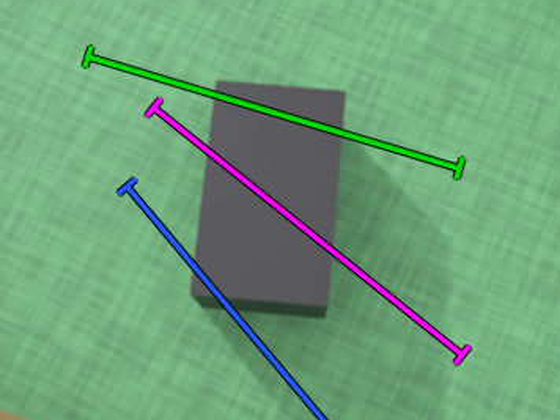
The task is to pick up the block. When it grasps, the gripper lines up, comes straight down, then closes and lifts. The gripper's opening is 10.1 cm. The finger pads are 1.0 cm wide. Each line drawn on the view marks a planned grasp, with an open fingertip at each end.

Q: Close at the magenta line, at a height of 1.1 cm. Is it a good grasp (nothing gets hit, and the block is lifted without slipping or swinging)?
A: Yes.
